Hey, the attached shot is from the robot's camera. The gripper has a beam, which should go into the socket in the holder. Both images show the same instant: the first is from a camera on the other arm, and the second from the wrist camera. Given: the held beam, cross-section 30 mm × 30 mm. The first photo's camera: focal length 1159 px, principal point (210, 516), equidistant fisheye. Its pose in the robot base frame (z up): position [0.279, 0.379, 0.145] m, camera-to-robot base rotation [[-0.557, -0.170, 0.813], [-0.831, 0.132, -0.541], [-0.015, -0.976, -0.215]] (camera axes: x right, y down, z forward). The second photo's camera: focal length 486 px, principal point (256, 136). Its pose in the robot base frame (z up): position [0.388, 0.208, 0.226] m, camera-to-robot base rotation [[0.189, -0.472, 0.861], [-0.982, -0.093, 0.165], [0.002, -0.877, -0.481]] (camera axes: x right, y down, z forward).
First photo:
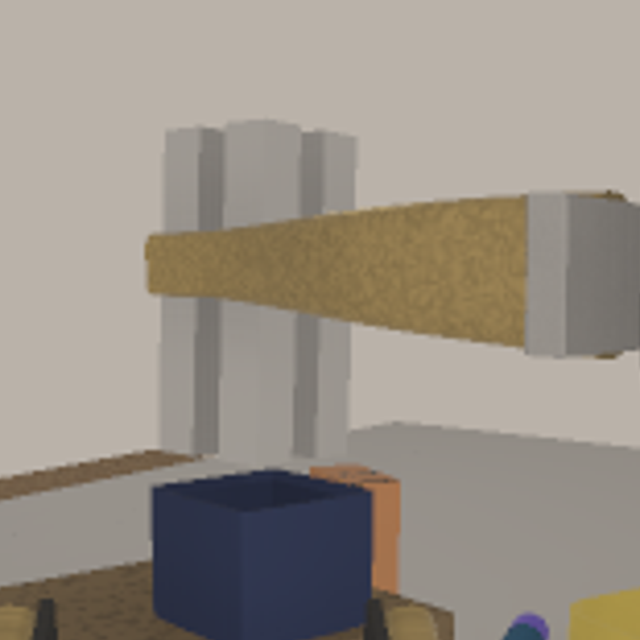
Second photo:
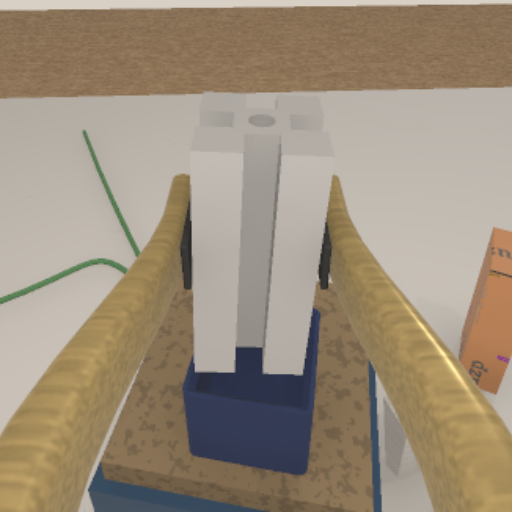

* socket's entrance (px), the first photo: (260, 488)
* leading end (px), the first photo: (252, 452)
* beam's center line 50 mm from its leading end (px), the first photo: (258, 228)
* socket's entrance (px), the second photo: (256, 347)
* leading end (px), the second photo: (249, 328)
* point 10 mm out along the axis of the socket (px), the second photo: (256, 325)
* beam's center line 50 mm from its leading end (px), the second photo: (257, 195)
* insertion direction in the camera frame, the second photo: [0.00, 0.88, 0.48]
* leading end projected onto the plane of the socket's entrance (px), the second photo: (249, 346)
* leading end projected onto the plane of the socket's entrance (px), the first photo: (253, 489)
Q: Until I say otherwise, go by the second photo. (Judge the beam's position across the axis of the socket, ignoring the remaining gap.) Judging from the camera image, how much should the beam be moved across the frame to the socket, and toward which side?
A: 2.2 mm toward the right
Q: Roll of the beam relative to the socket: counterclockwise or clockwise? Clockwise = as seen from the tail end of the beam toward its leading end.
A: counterclockwise
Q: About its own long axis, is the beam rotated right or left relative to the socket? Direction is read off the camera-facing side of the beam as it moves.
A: right
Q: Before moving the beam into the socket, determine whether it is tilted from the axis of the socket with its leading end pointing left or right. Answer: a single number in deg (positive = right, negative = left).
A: -3
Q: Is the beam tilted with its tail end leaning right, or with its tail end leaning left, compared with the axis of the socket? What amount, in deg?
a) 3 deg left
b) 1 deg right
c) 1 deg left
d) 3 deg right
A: d
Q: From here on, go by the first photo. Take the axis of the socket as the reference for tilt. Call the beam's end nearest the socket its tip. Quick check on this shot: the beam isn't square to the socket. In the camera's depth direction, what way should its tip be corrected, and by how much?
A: Away from the camera, 2°
